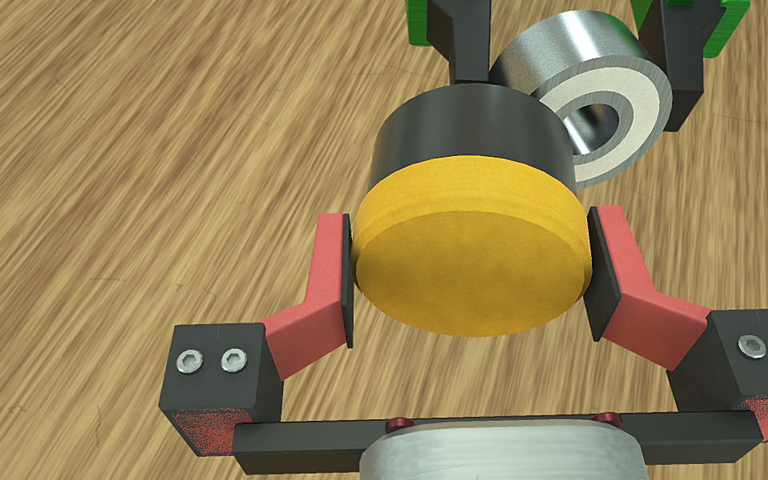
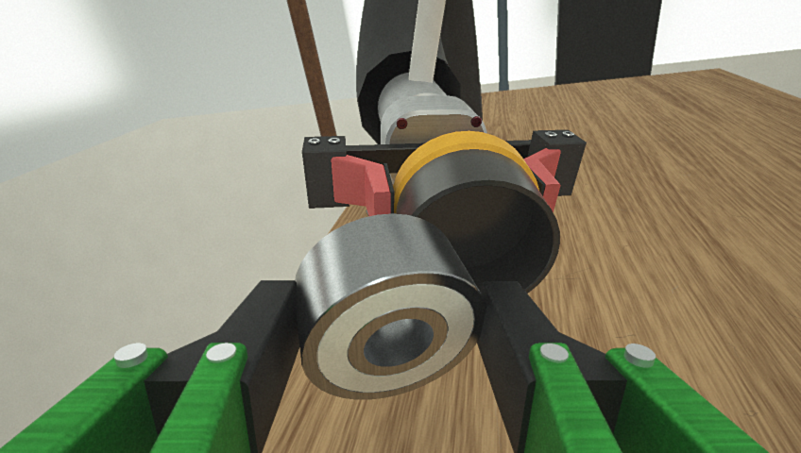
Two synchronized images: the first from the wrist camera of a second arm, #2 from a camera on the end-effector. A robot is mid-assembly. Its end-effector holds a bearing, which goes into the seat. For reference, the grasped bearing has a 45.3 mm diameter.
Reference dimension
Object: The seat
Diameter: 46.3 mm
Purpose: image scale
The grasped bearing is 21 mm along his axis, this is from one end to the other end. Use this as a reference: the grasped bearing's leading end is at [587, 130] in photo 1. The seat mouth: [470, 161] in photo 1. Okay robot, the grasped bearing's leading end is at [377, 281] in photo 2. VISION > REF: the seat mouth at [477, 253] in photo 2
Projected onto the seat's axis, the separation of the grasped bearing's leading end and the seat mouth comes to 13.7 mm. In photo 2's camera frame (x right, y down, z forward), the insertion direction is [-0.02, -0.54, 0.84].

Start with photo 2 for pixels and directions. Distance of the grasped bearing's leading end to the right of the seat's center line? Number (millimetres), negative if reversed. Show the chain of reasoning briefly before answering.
Leading end at [377, 281], seat at [477, 253]
Gap along the axis ≈ 13.7 mm
Pushed straight in, it lands at [379, 252]
Its miss has a component of 97.4 px to the left
Scale that way ≈ 3.25 px/mm
Offset = 97.4 / 3.25 = 30.0 mm
So: -30.0
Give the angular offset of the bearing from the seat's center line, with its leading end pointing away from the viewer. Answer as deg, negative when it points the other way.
-6
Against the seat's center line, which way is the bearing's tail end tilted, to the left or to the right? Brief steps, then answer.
Leading end at [377, 281]
20 mm back along its center line: [397, 338]
If it were straight, that would be at [375, 337]
The difference has a component of 21.0 px to the right
At about 4.18 px/mm, that's 21.0 / 4.18 = 5.0 mm
Its tail end leans asin(5.0 / 20) = 14° that way, so its leading end points to the left
So: right
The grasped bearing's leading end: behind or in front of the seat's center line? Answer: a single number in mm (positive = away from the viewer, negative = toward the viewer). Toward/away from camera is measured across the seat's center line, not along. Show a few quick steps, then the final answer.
Photo 2: leading end at [377, 281], seat at [477, 253]
Photo 1: leading end at [587, 130], seat at [470, 161]
Let g be the gap along the axis, d the offset away from photo 2's camera, and s the offset to the right in photo 2
s ≈ -30.0 mm
In photo 2 it looks 0.1 mm out along the axis: 0.62 g + 0.77 d + 0.15 s = 0.1
In photo 1 it looks 8.6 mm out along the axis: 0.72 g - 0.68 d + 0.15 s = 8.6
Solving: g = 13.5 mm, d = -4.9 mm
So: -4.9
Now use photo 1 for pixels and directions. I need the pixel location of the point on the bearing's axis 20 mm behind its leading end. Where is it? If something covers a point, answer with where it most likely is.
[561, 86]
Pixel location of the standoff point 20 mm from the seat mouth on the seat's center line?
[472, 109]
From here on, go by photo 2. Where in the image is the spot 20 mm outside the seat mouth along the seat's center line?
[491, 298]
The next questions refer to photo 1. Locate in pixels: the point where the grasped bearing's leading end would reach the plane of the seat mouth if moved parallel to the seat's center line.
[592, 167]
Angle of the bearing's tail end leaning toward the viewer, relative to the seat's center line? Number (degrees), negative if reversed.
-1
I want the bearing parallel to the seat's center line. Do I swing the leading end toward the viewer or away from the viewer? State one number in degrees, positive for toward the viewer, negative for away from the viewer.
-1
